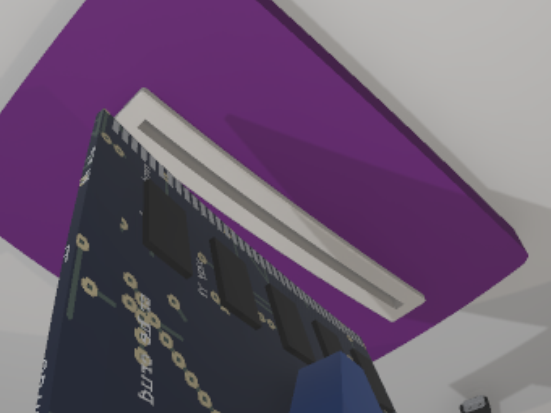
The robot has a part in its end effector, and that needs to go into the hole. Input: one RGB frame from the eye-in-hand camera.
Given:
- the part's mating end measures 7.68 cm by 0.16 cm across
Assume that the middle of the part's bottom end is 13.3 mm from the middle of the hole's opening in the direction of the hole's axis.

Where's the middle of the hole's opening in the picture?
(290, 234)
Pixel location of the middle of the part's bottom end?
(254, 255)
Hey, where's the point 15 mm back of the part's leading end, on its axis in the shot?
(272, 314)
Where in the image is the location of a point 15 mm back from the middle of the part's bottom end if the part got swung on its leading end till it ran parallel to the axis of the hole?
(253, 319)
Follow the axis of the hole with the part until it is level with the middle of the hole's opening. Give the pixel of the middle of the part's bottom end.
(256, 208)
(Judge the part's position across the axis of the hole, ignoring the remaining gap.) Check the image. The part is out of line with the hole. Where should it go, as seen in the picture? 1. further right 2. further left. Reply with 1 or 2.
1
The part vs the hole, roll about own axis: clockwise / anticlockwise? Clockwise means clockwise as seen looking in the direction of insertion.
Clockwise
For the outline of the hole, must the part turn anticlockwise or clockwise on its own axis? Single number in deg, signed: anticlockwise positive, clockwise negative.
10
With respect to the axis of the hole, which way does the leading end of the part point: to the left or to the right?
Left
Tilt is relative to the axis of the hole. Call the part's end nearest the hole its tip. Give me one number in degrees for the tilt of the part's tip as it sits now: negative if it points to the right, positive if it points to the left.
+11°
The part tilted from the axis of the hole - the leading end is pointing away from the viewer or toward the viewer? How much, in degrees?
4° away
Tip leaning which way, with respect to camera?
Away from the camera.
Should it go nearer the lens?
No
